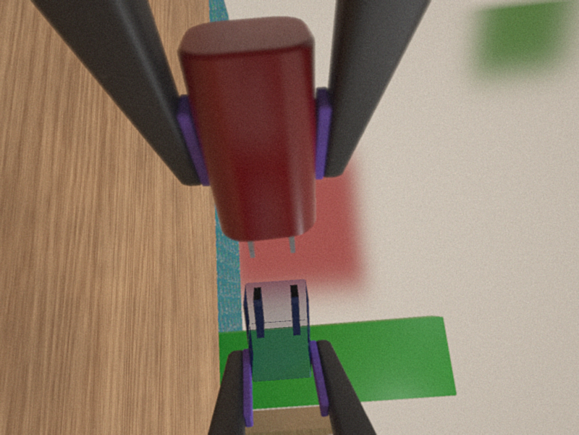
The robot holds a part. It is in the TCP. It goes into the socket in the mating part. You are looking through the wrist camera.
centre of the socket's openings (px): x=275, y=292
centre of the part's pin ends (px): x=272, y=248
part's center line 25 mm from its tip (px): x=264, y=186
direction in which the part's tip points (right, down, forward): [0.05, 0.74, 0.67]
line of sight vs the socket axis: 55.0 deg
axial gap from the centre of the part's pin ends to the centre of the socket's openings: 16.9 mm
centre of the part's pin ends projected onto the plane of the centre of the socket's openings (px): x=275, y=292
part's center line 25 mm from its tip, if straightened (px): x=266, y=173
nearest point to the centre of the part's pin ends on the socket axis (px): x=272, y=248

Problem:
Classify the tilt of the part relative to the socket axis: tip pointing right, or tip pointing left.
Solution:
right

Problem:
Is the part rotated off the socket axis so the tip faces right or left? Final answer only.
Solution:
right

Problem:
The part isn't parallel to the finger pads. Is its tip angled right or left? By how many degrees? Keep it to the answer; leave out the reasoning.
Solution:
1.4 deg right

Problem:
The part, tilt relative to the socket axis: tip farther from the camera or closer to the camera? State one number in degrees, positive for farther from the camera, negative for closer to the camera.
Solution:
18.5

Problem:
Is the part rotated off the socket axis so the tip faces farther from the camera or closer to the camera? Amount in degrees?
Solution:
18.5 deg farther

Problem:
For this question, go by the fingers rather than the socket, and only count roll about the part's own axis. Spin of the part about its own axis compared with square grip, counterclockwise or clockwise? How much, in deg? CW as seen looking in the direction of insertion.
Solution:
2.6 deg counterclockwise
